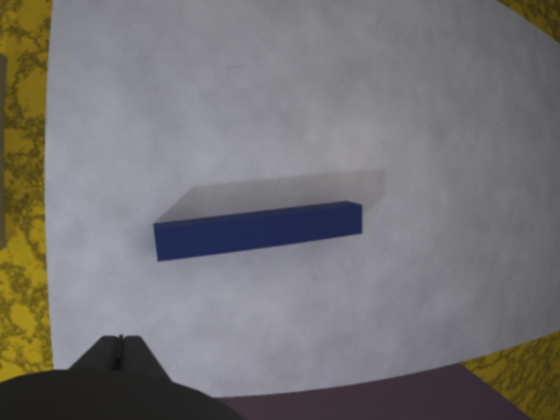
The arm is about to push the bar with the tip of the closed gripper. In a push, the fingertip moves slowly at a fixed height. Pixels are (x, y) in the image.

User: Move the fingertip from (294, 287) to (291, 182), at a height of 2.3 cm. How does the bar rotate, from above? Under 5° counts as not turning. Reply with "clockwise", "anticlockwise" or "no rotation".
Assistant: anticlockwise
